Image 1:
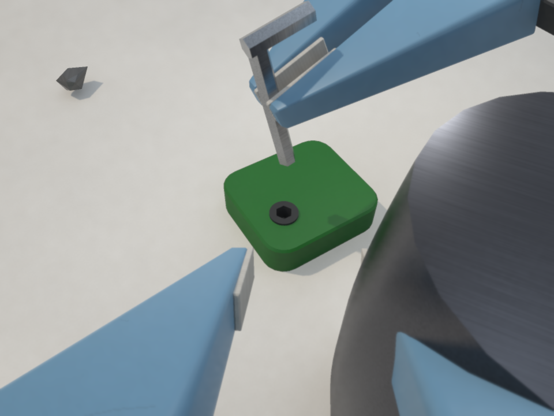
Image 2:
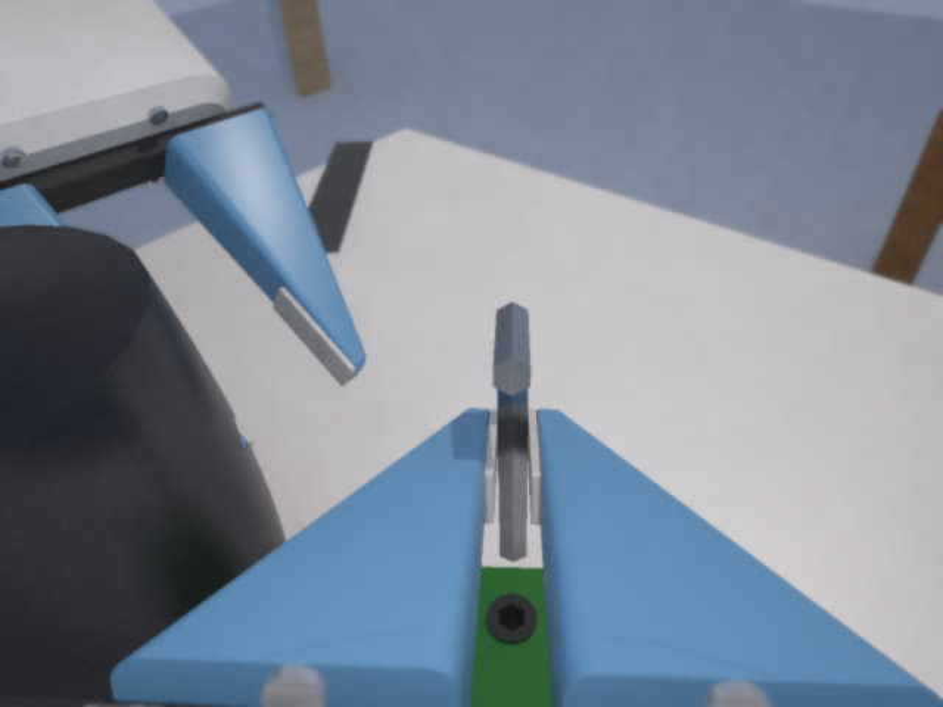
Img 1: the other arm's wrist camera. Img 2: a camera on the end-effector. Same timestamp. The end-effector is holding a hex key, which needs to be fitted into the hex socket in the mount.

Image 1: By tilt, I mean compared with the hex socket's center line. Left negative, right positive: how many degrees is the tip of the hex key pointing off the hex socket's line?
11°
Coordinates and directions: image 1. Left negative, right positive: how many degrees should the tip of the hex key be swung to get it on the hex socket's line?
-11°
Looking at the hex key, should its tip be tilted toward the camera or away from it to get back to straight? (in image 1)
toward
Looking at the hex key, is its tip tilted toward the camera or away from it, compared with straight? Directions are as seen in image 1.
away
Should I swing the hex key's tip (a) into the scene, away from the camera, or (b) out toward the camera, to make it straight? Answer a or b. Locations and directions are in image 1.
b
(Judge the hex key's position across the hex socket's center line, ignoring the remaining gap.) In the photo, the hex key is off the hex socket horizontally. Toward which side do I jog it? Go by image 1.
The left side
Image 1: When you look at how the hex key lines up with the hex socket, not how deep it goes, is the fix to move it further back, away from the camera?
No
